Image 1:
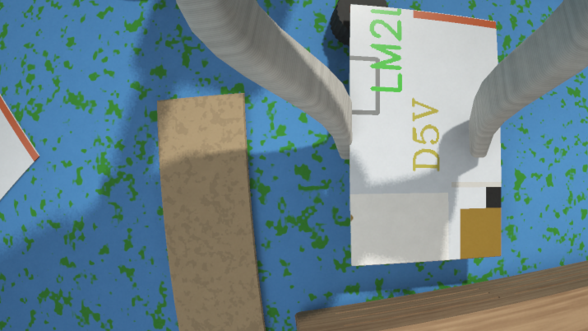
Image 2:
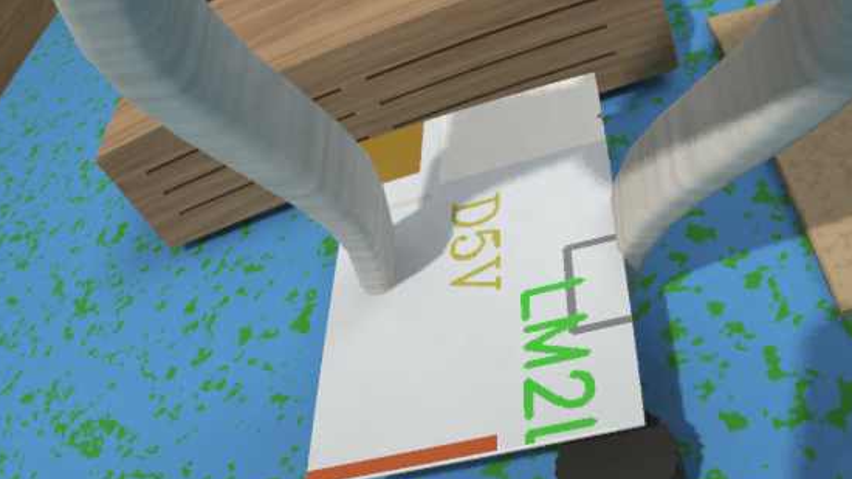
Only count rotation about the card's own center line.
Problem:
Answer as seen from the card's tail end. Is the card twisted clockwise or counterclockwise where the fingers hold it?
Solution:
Counterclockwise
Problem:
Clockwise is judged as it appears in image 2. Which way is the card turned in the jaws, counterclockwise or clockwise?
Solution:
Counterclockwise
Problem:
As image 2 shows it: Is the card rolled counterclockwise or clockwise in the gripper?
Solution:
Counterclockwise
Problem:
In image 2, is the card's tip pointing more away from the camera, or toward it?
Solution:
Away
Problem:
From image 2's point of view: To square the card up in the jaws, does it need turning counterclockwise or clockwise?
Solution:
Clockwise
